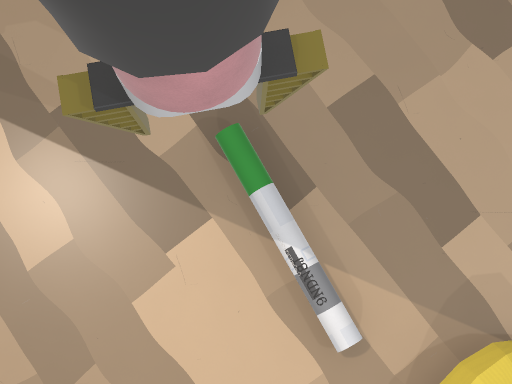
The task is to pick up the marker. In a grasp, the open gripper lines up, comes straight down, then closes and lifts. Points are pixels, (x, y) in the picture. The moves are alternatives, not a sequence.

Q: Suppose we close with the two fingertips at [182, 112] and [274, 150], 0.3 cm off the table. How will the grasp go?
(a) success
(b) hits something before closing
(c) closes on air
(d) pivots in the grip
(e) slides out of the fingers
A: e

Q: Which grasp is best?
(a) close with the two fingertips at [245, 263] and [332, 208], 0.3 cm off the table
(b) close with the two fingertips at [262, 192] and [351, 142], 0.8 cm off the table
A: (a)

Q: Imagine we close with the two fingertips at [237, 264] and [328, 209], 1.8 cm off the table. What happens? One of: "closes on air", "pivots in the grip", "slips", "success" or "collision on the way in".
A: closes on air

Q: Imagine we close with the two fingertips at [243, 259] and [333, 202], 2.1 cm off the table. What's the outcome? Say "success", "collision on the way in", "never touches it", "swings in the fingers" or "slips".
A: never touches it

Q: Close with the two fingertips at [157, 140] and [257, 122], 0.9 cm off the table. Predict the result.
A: A finger catches its edge, and pushes it aside.
